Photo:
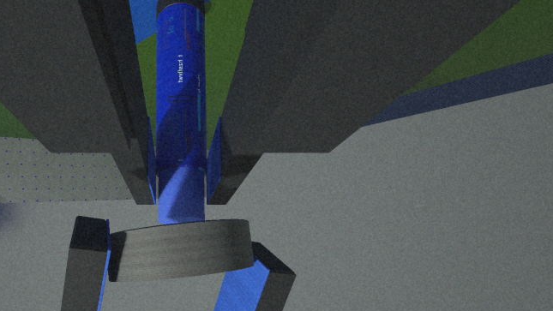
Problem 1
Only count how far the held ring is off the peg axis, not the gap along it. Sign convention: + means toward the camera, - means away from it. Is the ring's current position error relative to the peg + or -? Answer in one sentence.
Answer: The error is +.
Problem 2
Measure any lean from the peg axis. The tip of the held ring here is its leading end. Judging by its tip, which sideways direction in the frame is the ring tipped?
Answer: Left
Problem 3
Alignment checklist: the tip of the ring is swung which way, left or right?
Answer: left
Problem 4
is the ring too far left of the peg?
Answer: yes
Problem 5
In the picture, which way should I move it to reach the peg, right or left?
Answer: right
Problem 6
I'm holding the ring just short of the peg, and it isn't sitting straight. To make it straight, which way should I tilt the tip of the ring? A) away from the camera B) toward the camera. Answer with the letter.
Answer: A
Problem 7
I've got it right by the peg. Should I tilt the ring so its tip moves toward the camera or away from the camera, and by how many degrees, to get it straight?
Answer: Tip away from the camera, 4.7°
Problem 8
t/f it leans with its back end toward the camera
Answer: false
